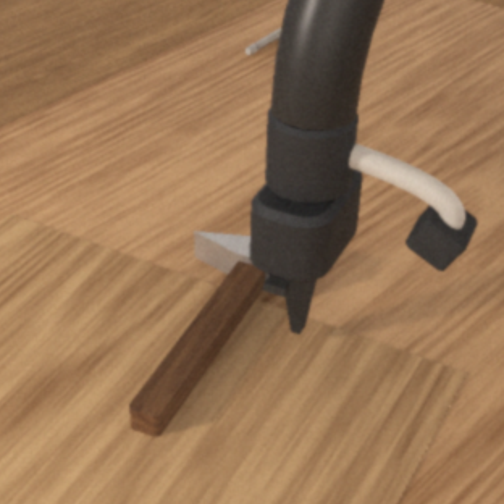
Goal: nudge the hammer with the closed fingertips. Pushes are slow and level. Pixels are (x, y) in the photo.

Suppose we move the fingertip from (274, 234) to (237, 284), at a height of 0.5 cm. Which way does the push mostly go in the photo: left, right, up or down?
down

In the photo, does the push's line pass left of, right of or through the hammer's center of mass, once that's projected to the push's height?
Left of it

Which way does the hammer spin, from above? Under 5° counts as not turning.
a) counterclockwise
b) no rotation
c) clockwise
a
